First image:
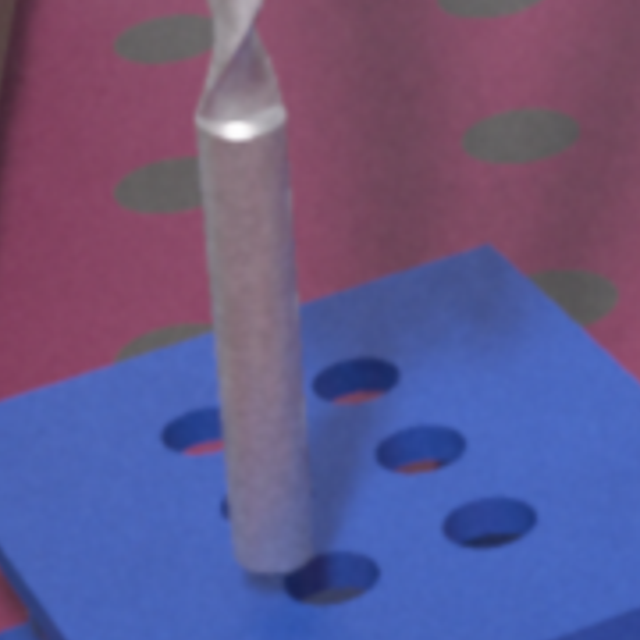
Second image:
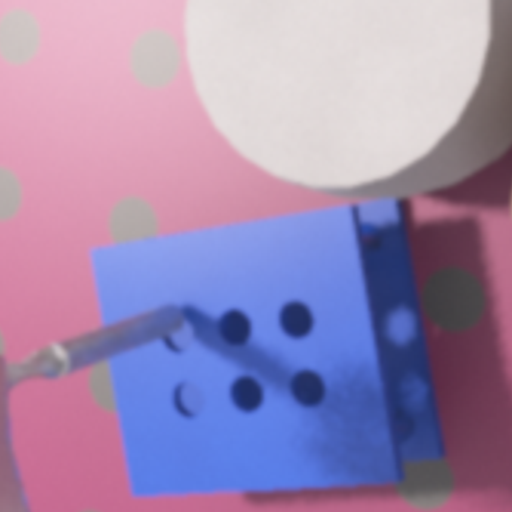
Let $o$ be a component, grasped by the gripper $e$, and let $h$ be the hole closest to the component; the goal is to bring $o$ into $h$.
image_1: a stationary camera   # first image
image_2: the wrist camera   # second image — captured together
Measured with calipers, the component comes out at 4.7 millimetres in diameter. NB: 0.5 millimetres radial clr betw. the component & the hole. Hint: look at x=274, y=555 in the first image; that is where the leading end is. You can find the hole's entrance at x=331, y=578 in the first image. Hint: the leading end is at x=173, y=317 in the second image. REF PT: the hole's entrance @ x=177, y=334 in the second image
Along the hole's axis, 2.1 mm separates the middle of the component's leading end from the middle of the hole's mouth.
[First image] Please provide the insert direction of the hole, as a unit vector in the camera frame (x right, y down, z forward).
[0.08, 0.83, 0.56]
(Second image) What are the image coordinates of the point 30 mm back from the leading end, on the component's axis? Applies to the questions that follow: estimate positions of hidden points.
x=51, y=362
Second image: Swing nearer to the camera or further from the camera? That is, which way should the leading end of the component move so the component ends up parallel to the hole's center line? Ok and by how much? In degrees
further, 5.9°
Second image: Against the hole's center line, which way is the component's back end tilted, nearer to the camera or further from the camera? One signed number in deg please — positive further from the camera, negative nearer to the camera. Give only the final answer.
5.9
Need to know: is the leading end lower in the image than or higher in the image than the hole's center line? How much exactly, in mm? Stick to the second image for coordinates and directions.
higher, 2.6 mm
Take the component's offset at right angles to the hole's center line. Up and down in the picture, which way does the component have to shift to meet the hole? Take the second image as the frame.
Down
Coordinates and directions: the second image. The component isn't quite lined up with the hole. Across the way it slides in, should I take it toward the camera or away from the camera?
away
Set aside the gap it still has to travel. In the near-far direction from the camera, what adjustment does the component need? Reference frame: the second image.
Move it farther from the camera.
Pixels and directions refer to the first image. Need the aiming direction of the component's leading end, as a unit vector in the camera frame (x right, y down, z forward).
[-0.03, 0.80, 0.60]
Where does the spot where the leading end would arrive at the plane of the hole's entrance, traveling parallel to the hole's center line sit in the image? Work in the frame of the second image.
x=180, y=315
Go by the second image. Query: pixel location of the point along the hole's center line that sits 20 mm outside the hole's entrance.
x=108, y=354
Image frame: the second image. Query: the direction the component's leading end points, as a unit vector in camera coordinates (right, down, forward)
[0.65, -0.17, 0.74]
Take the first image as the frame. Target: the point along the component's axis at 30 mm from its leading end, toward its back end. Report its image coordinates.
x=239, y=97
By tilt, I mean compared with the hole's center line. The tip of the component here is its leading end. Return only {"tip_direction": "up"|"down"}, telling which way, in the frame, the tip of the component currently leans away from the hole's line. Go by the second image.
{"tip_direction": "up"}
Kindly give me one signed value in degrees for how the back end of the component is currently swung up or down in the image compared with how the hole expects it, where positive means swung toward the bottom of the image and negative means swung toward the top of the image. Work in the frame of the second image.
+3.1°
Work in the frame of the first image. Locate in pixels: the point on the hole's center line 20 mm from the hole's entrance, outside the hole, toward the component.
x=276, y=276
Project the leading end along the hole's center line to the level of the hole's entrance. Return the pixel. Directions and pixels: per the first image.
x=280, y=585
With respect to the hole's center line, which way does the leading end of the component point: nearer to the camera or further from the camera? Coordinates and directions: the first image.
further
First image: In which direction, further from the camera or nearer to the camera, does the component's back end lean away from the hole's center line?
nearer
